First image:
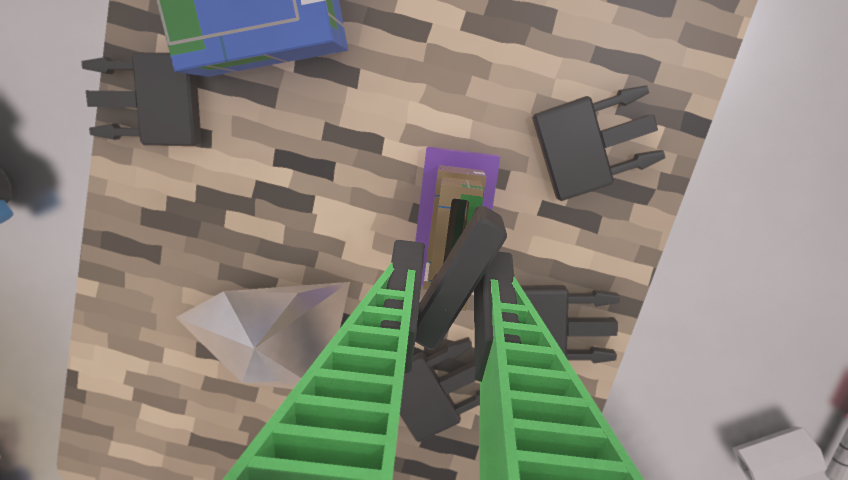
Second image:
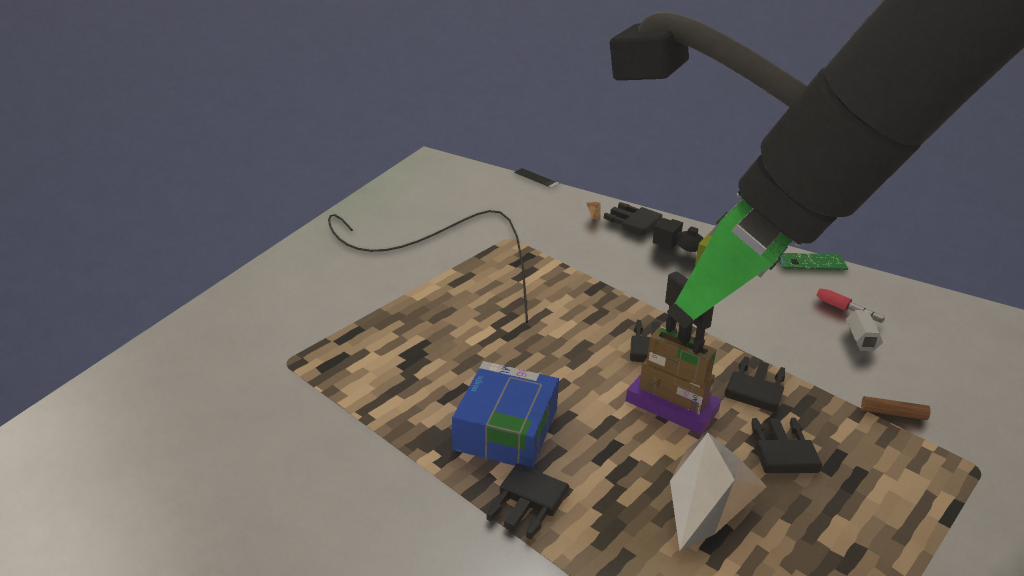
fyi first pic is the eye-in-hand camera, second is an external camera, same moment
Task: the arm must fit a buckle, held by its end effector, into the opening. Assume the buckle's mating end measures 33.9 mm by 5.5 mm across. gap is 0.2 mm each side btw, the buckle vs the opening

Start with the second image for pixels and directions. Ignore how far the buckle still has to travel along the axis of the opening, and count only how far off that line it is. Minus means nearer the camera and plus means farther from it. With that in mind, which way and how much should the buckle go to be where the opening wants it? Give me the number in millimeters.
-2.5 mm
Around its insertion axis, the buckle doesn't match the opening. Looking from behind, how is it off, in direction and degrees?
Clockwise by 23°
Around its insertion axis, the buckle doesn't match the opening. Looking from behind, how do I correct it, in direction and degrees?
Counter-clockwise by 23°
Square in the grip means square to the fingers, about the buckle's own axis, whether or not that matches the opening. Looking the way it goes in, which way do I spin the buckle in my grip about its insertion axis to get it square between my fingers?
Counterclockwise
